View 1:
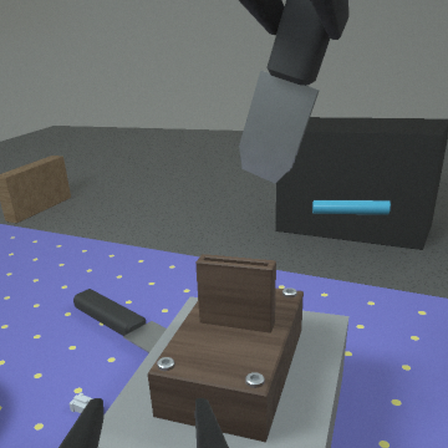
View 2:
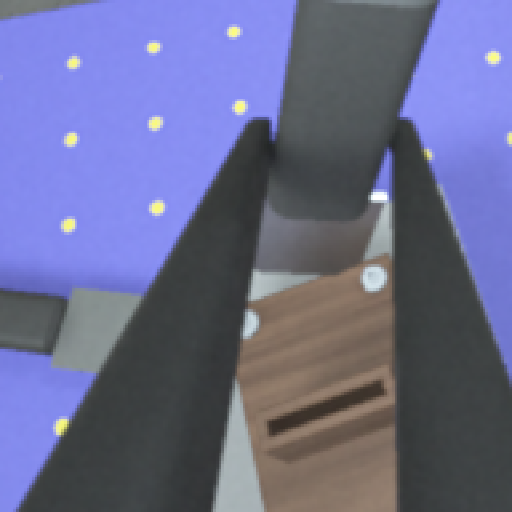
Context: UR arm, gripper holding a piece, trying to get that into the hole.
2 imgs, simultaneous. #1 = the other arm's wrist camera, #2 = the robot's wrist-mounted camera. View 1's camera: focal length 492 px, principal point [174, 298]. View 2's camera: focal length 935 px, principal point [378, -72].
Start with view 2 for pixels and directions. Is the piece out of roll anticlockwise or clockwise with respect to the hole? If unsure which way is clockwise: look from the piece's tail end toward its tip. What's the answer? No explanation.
Clockwise
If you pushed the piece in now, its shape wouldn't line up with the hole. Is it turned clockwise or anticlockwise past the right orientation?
It's turned clockwise past it.
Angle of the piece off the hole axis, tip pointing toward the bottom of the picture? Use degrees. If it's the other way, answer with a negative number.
8
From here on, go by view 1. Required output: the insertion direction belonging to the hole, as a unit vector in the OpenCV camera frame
[0.08, 0.87, 0.49]
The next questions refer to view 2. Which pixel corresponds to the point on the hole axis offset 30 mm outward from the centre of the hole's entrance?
[301, 386]
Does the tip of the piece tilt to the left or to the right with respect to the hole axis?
Left
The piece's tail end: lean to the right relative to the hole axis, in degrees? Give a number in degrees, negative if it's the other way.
15
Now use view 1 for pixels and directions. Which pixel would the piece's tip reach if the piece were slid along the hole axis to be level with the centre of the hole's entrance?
[258, 241]
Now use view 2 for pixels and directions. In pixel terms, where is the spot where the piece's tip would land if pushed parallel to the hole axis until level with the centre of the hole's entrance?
[319, 303]
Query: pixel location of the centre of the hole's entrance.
[326, 407]
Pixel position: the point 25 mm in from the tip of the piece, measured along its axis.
[310, 220]
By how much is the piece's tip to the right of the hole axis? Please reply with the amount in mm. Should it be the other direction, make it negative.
-2.1
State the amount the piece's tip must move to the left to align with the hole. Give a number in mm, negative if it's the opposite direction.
-2.1
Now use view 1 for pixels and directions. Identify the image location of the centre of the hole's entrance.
[235, 261]
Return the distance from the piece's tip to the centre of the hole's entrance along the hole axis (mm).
28.2 mm
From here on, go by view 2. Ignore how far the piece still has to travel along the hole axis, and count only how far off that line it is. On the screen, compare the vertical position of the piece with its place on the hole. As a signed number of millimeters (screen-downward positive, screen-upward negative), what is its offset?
-21.1 mm
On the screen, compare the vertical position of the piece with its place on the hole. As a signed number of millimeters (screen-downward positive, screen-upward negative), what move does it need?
+21.1 mm
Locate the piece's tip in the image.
[297, 272]
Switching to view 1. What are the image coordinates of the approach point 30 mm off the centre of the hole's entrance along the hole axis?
[233, 187]
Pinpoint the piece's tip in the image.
[258, 176]
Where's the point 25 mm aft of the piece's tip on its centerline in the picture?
[279, 112]
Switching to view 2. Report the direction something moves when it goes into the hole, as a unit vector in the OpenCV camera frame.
[0.11, 0.55, 0.83]
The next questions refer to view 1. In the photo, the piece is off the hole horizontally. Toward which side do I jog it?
The left side
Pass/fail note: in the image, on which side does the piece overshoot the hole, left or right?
Right
